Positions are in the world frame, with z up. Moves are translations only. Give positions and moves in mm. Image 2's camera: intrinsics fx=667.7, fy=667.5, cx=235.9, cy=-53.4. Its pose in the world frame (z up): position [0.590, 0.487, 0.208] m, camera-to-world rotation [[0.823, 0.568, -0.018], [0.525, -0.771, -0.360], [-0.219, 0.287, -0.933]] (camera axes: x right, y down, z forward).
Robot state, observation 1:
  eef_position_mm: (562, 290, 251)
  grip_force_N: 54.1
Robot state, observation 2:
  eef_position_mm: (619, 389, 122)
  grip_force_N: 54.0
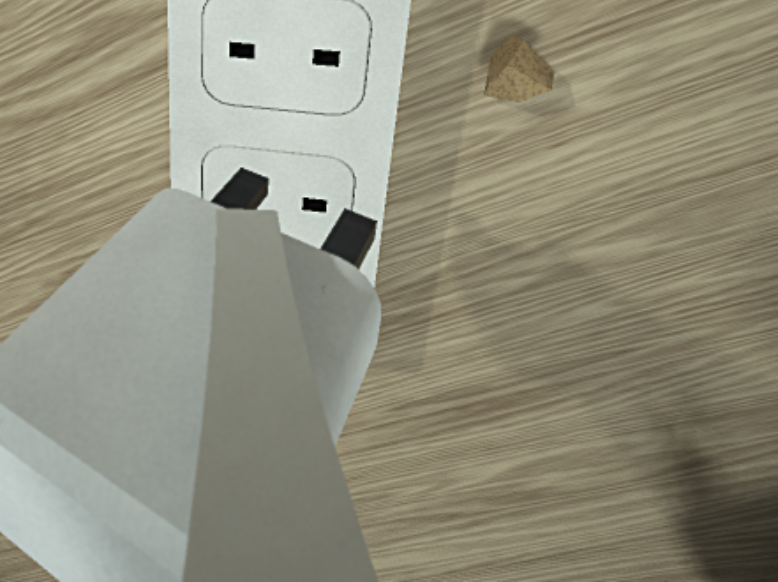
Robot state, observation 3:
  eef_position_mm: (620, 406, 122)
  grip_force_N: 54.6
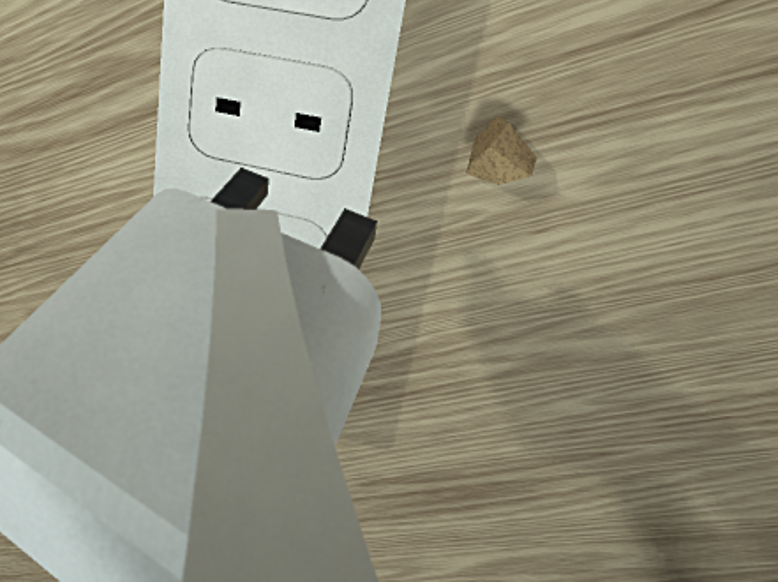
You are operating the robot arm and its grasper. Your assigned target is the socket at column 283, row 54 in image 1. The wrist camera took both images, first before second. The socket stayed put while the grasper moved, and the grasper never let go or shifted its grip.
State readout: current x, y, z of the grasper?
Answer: (620, 406, 122)

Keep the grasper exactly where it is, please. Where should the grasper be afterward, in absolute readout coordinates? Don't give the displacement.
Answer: (620, 406, 122)
